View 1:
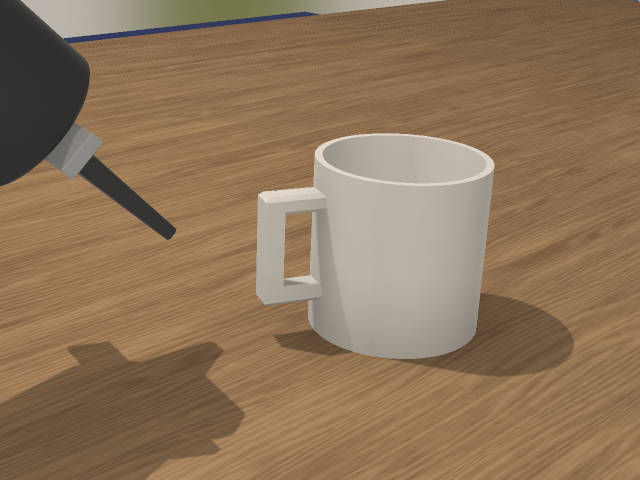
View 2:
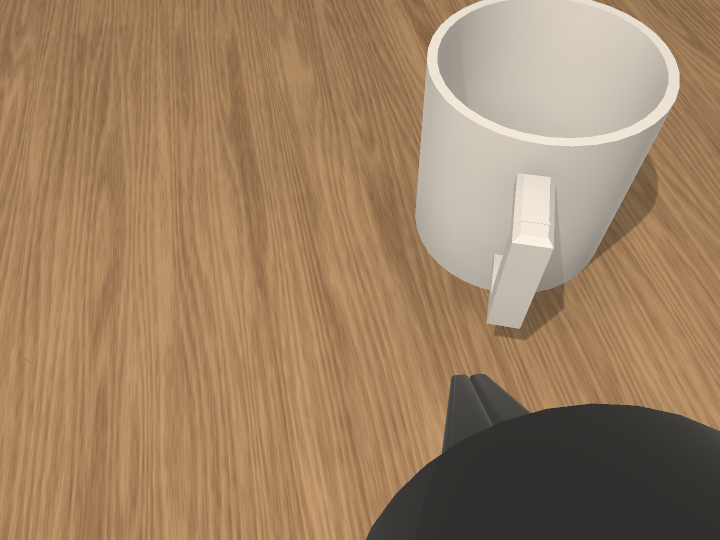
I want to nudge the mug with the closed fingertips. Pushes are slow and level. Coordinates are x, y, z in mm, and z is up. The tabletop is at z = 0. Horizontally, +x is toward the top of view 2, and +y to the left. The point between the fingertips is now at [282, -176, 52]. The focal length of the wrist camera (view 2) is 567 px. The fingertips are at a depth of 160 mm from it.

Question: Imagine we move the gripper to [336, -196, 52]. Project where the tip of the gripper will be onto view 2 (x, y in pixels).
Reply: [508, 229]

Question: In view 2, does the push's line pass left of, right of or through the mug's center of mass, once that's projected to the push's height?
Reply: Through it

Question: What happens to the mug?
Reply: It slides along with almost no turn.
